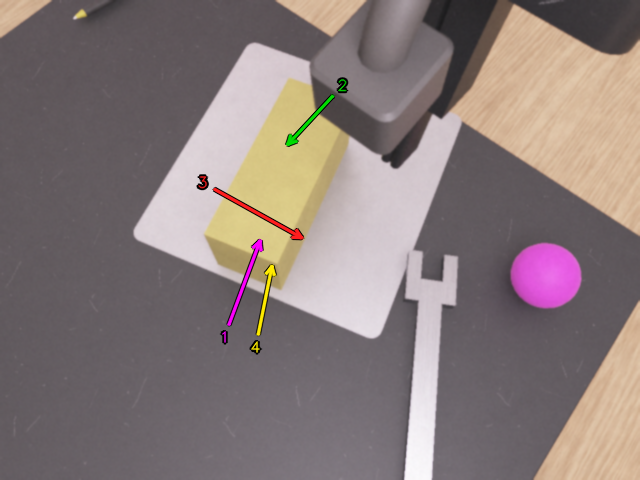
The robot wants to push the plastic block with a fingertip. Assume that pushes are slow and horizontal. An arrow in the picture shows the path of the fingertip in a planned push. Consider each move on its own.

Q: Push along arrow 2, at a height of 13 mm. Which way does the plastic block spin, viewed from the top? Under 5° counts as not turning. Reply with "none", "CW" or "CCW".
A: CCW

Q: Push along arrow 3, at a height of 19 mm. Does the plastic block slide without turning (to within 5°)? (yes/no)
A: no
